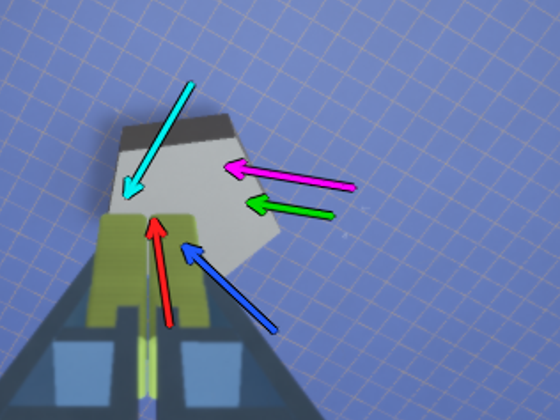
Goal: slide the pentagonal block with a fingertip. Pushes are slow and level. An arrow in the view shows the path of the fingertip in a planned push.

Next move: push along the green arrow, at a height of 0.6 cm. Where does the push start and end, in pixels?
From (331, 216) to (250, 202)

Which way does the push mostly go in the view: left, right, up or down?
left

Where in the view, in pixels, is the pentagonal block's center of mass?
(185, 200)

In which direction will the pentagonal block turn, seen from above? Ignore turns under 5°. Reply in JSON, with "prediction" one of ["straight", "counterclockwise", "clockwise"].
{"prediction": "straight"}
